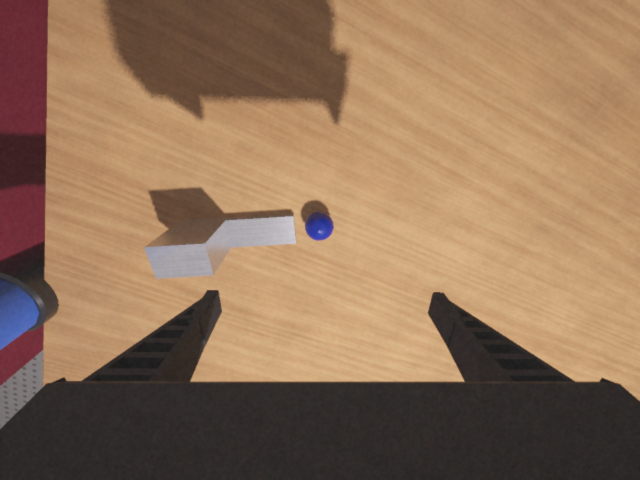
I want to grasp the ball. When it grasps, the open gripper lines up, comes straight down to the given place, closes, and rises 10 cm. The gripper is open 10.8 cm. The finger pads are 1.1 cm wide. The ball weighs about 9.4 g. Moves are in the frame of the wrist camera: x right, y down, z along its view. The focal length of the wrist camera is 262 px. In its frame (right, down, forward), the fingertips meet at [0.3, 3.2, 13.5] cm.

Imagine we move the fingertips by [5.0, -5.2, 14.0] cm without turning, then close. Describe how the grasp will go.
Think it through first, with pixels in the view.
Open fingertips: [319, 219] and [421, 221]
Their height above the table: 1.9 cm
Way in: a finger hits the ball at [318, 229].
Answer: A finger hits the ball on the way in.
